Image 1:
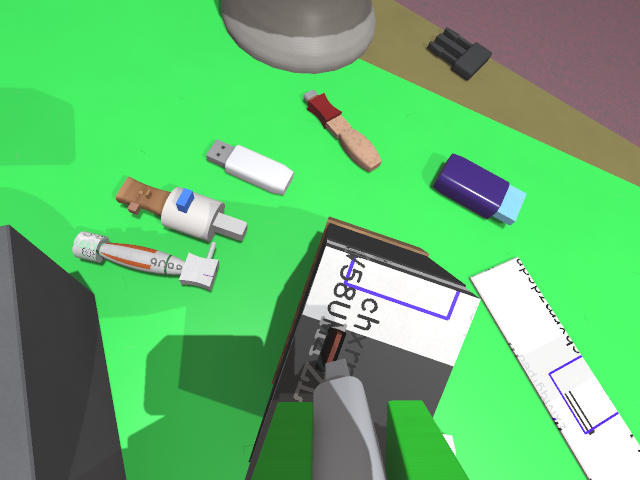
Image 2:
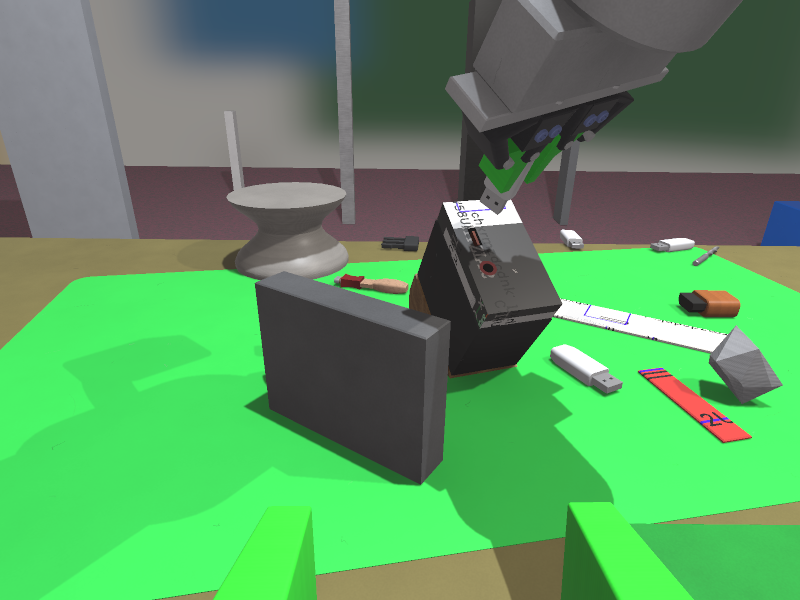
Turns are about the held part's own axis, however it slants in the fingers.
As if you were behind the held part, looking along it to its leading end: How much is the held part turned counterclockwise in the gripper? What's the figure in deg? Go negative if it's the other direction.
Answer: 15

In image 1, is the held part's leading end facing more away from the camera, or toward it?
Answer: Away
